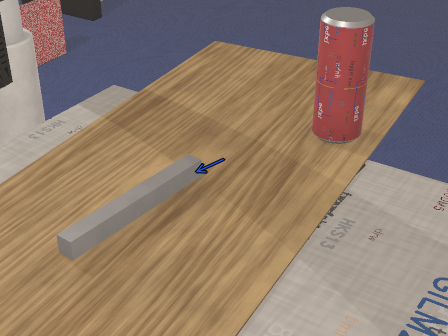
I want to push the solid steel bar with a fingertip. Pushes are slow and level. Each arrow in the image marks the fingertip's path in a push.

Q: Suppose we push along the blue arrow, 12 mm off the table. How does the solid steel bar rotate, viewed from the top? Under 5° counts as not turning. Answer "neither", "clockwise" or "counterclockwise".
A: neither

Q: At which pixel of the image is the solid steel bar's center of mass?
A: (135, 202)

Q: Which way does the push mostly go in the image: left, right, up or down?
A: left

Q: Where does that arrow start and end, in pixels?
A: From (223, 159) to (196, 171)
